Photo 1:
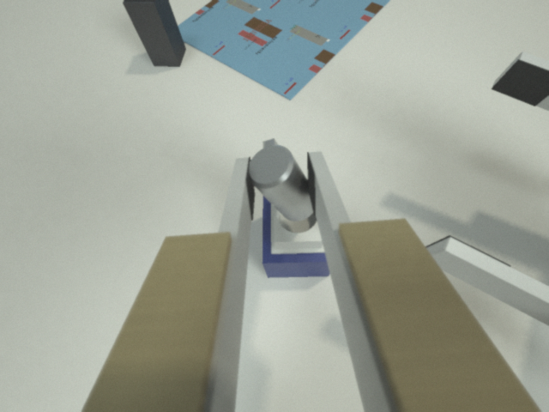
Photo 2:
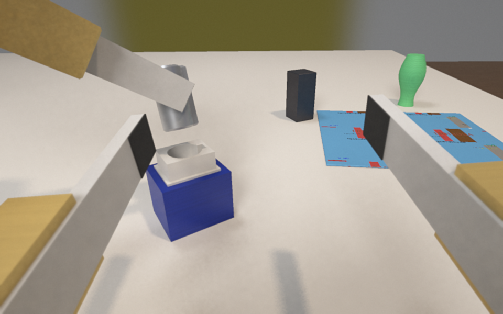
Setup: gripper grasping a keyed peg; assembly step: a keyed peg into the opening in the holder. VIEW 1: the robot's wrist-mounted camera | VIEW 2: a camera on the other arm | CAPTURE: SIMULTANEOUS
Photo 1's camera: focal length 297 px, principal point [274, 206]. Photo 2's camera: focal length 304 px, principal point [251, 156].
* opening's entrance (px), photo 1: [297, 213]
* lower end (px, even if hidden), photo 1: [298, 203]
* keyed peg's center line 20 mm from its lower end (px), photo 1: [283, 183]
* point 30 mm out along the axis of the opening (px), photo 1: [298, 182]
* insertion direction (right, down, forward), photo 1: [0.06, 0.43, 0.90]
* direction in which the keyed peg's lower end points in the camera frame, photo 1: [0.37, 0.39, 0.84]
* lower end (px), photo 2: [179, 129]
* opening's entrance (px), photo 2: [184, 150]
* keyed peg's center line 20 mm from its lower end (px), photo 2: [170, 93]
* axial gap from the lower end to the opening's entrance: 14.0 mm
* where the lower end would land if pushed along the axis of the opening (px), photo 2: [182, 151]
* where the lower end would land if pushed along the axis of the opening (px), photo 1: [298, 216]
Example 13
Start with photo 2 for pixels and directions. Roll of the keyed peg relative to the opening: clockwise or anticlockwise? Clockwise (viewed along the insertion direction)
anticlockwise
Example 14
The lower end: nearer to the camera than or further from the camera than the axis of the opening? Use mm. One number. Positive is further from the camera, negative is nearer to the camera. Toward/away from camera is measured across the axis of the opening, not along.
-0.8
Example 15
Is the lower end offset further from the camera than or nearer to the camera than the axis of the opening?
nearer
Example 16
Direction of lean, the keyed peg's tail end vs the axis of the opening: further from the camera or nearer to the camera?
further
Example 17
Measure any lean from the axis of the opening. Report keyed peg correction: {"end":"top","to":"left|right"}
{"end":"top","to":"right"}
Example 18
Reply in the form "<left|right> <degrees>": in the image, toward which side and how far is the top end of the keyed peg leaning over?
left 6
